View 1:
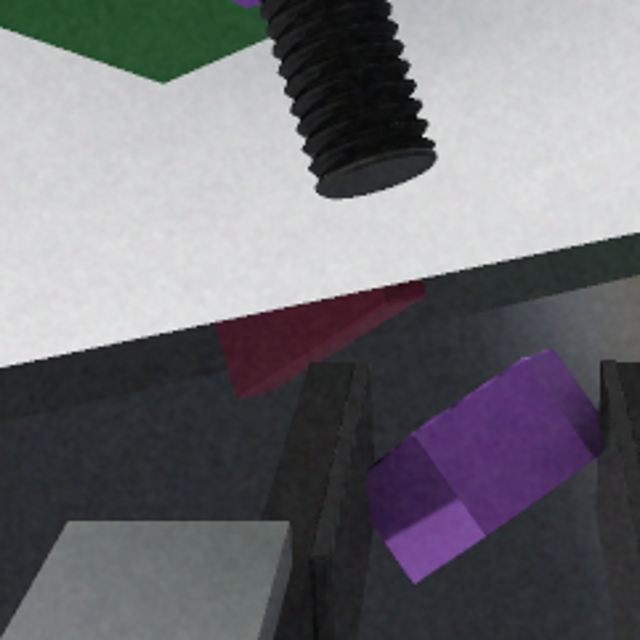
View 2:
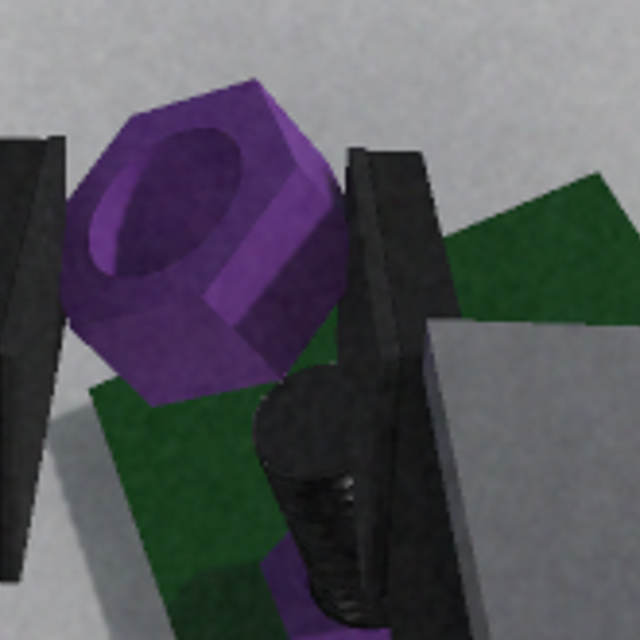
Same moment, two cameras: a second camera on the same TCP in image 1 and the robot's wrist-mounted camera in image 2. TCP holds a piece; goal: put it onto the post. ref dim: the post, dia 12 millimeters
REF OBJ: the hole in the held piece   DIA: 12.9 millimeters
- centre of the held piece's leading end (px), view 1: (450, 414)
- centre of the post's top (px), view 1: (378, 178)
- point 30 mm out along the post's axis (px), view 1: (476, 489)
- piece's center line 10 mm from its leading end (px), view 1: (517, 508)
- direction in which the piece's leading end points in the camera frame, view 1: [-0.57, -0.82, 0.05]
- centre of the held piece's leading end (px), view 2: (244, 285)
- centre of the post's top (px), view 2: (318, 416)
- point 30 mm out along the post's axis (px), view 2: (218, 164)
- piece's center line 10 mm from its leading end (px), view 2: (166, 203)
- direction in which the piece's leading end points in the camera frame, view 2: [0.55, 0.57, 0.61]
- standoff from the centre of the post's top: 23.2 mm
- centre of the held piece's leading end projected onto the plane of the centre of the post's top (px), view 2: (321, 474)
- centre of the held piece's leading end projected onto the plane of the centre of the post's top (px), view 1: (372, 163)
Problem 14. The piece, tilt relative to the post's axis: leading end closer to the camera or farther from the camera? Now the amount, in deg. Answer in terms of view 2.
6 deg closer
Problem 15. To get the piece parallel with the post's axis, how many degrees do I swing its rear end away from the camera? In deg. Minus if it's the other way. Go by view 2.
-6
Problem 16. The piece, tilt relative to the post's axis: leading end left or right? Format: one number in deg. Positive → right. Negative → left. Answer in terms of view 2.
17
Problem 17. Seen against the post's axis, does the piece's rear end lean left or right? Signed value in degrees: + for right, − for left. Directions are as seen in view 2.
-17
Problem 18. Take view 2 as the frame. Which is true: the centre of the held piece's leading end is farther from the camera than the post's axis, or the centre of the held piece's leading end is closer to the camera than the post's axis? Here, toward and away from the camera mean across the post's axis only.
closer
